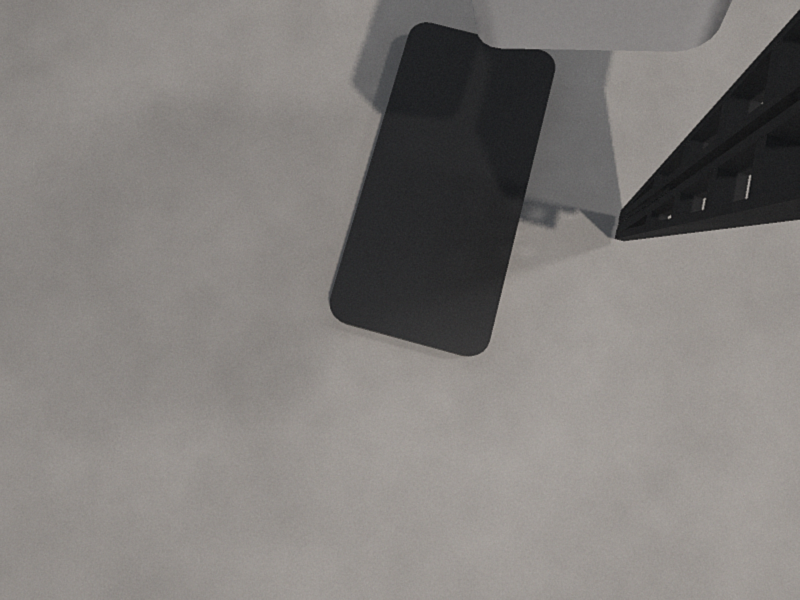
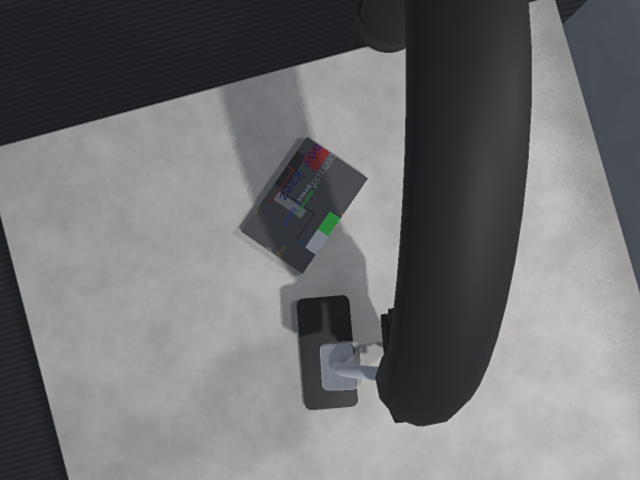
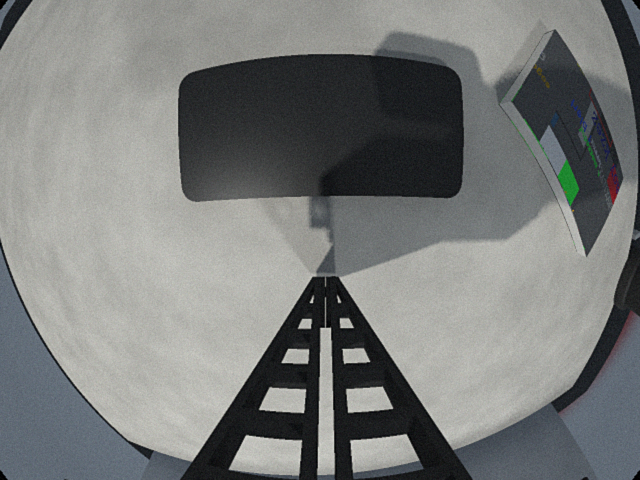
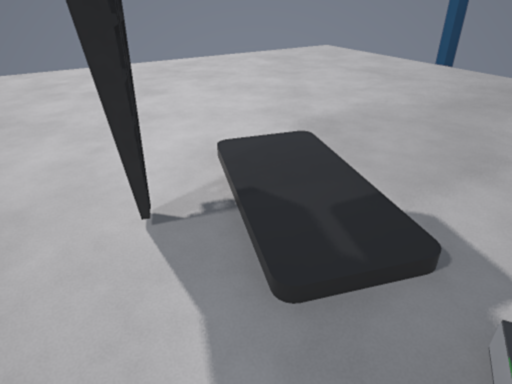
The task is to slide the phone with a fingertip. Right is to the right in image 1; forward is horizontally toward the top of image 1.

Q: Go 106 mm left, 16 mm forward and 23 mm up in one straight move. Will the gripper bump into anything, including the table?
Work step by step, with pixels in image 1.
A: Path of the gripper's tip: (622, 225) to (380, 168)
Height above the table: 5 mm to 27 mm
Nothing is in the way.
Answer: No.
